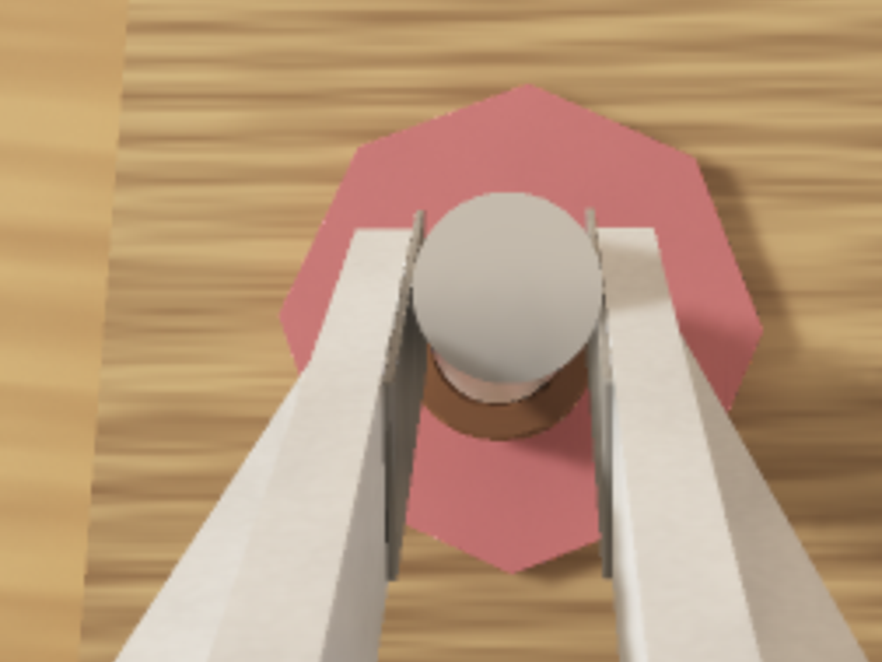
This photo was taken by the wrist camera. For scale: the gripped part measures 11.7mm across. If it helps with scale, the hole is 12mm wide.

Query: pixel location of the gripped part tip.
(498, 338)
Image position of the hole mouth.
(499, 338)
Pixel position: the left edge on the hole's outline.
(434, 338)
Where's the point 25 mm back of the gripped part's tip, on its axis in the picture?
(501, 322)
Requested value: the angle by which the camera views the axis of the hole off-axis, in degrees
3
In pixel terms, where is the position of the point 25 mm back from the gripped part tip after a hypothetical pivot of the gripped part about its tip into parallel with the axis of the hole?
(489, 322)
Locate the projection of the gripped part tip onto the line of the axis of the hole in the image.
(498, 336)
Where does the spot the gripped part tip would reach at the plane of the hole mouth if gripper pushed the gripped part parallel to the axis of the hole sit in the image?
(499, 340)
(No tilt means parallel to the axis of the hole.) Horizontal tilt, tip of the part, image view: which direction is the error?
Left
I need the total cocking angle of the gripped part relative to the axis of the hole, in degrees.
2
